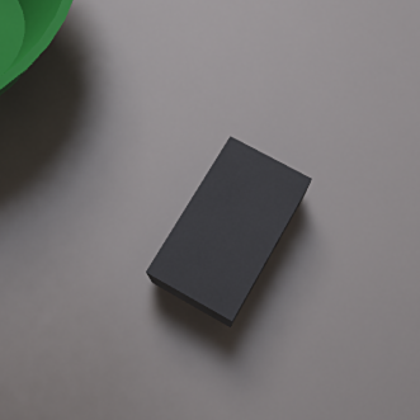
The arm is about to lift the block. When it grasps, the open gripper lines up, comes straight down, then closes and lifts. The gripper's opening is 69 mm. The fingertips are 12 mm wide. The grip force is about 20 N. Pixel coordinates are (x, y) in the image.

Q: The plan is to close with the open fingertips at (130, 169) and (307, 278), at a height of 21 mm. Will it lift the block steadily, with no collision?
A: No
